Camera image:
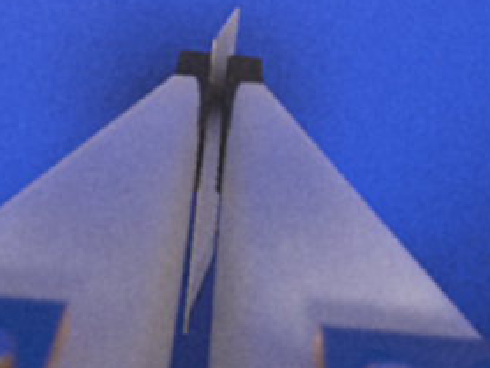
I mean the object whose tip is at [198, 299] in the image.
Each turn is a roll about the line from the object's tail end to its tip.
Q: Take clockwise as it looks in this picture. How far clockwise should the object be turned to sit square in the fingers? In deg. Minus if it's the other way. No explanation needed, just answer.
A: -9

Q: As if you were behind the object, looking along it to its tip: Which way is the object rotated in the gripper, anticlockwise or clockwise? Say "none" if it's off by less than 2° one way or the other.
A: Clockwise

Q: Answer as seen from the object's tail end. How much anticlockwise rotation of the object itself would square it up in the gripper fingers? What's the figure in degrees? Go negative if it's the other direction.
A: 9
